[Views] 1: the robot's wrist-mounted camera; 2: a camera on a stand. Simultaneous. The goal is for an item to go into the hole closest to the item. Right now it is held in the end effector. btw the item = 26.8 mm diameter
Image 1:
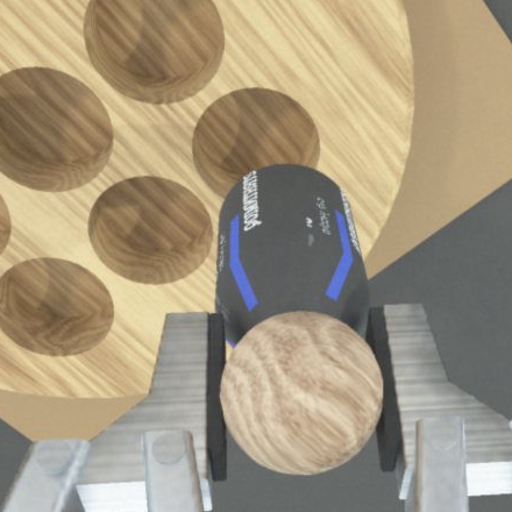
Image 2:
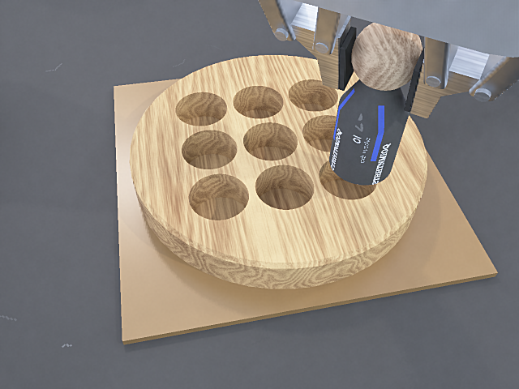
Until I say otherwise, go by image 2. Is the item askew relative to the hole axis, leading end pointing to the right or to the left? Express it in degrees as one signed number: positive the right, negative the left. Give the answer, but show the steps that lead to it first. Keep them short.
Leading end at x=360, y=162
50 mm back along its center line: x=384, y=64
If it were straight, that would be at x=384, y=64
The difference has a component of 0.0 px to the left
At about 2.89 px/mm, that's 0.0 / 2.89 = 0.0 mm
Its back end leans asin(0.0 / 50) = 0° that way
Final answer: 0
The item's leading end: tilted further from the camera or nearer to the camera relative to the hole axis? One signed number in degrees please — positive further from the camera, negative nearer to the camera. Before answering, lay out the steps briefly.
Leading end at x=360, y=162
50 mm back along its center line: x=384, y=64
If it were straight, that would be at x=384, y=64
The difference has a component of 0.0 px further from the camera
At about 1.67 px/mm, that's 0.0 / 1.67 = 0.0 mm
Its back end leans asin(0.0 / 50) = 0° that way
Final answer: 0
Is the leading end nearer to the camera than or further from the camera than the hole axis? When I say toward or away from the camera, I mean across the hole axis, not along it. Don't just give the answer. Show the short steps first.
Image 2: leading end at x=360, y=162, hole at x=348, y=177
Image 1: leading end at x=285, y=224, hole at x=256, y=149
Let g be the gap along the axis, d the offset away from image 2's camera, and s the offset to the right in image 2
s ≈ 3.7 mm
In image 2 it looks 7.3 mm out along the axis: 0.68 g + 0.73 d - 0.01 s = 7.3
In image 1 it looks 14.9 mm out along the axis: 0.38 g - 0.91 d - 0.17 s = 14.9
Solving: g = 20.1 mm, d = -8.7 mm
Final answer: nearer
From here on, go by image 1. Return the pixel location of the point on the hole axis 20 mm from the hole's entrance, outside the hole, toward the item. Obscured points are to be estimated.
x=258, y=189
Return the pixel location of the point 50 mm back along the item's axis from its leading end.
x=300, y=376
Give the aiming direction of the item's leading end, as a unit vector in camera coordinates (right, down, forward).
[-0.11, -0.52, 0.84]
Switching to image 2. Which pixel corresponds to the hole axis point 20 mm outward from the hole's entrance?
x=354, y=147
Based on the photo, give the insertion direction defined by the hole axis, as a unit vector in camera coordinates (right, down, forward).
[-0.02, 0.64, 0.77]
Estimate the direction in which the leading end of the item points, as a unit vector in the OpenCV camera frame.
[-0.02, 0.64, 0.77]
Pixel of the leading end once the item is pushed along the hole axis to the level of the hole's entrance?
x=352, y=192
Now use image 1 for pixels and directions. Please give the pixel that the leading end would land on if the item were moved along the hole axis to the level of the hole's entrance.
x=281, y=182
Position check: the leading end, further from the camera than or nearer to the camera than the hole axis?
further
